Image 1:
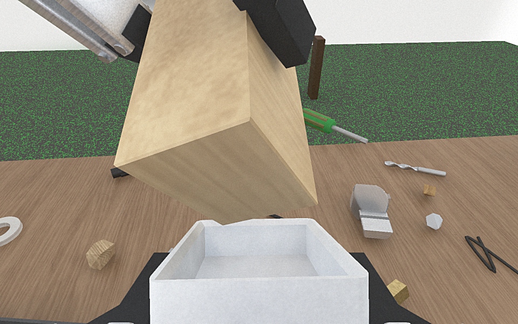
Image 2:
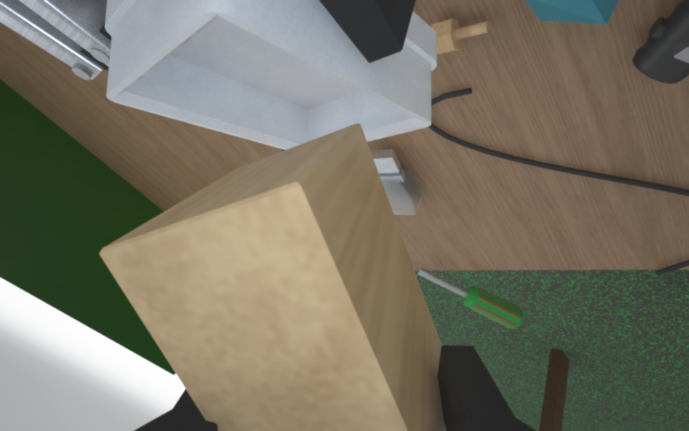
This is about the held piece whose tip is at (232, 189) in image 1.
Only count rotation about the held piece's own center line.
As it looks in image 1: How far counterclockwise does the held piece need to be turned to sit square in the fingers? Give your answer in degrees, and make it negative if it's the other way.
11
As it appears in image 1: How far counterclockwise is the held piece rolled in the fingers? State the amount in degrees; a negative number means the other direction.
-11
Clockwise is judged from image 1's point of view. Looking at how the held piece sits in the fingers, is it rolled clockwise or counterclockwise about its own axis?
clockwise
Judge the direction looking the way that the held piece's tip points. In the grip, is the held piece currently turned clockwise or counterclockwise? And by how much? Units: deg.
counterclockwise, 11 deg
